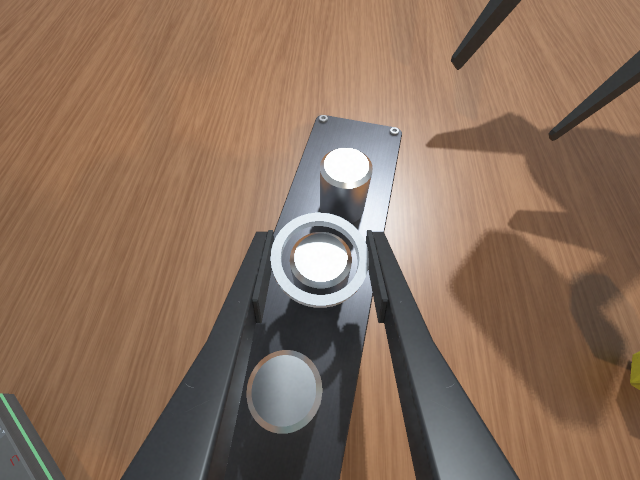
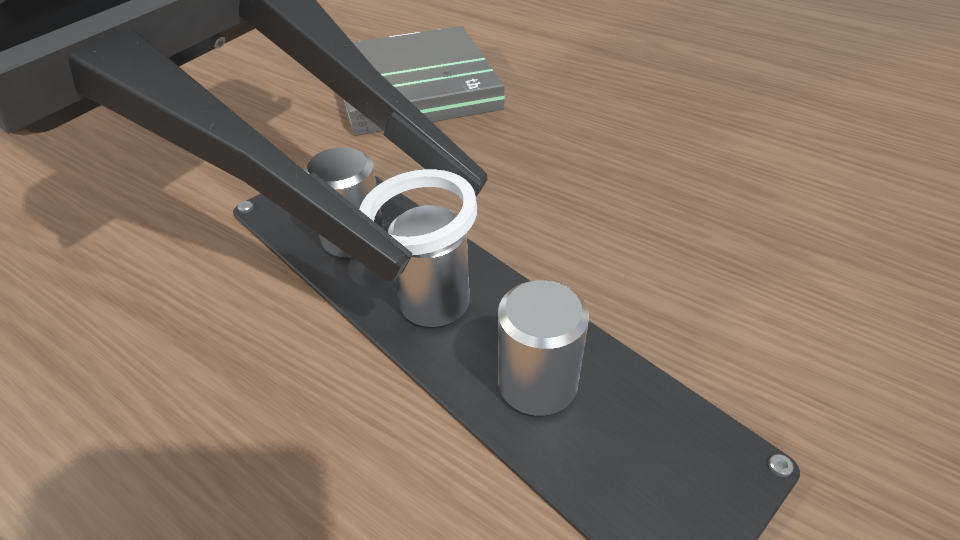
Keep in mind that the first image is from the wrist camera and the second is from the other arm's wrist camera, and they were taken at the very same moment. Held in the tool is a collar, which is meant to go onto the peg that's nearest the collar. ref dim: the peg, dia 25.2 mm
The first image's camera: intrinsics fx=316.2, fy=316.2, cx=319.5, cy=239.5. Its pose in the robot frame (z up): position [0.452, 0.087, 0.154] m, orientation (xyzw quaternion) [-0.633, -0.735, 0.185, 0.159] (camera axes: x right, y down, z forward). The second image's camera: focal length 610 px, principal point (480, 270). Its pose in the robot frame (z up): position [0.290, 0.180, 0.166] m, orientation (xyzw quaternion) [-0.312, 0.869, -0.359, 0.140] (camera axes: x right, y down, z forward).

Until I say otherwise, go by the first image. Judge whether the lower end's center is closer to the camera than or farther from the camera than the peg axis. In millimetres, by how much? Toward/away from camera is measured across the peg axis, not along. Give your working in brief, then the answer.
The first image: lower end at (319, 260), peg at (320, 256)
The second image: lower end at (419, 215), peg at (426, 226)
Let g be the gap along the axis, d the offset away from the first image's camera, and s the offset to the right in the first image
s ≈ -0.5 mm
In the first image it looks -1.3 mm out along the axis: 0.43 g + 0.91 d = -1.3
In the second image it looks 3.6 mm out along the axis: 0.76 g - 0.41 d - 0.5 s = 3.6
Solving: g = 2.9 mm, d = -2.8 mm
Answer: 2.8 mm closer
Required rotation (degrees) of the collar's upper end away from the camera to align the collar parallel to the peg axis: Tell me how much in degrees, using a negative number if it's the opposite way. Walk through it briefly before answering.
If it were straight, the collar would be seen about 25° from end-on
It's seen about 20° from end-on
Its upper end leans 25 - 20 = 5° closer to the camera, so its lower end points farther from the camera
Answer: 5
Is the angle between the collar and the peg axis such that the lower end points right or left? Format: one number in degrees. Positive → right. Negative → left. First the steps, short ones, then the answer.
Lower end at (319, 260)
10 mm back along its center line: (321, 250)
If it were straight, that would be at (319, 248)
The difference has a component of 1.6 px right
At about 2.79 px/mm, that's 1.6 / 2.79 = 0.6 mm
Its upper end leans asin(0.6 / 10) = 3° that way, so its lower end points left
Answer: -3
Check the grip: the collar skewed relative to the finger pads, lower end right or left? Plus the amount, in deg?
3 deg left
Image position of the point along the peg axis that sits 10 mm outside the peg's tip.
(320, 245)
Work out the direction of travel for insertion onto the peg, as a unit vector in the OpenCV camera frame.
[0.00, 0.47, 0.88]
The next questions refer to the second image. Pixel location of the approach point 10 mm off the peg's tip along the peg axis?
(424, 201)
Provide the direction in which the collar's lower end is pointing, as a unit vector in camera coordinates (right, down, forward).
[0.12, 0.70, 0.70]
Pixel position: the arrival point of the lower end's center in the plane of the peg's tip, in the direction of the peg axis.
(420, 222)
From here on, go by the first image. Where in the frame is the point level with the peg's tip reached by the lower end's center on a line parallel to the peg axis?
(319, 263)
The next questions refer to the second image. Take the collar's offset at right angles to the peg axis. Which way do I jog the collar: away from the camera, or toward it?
toward
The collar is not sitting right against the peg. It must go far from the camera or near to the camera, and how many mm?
Near to the camera, by 2.1 mm.
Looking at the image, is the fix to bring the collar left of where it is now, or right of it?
The fix is to bring it right.
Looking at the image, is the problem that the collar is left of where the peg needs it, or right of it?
It's left of it.
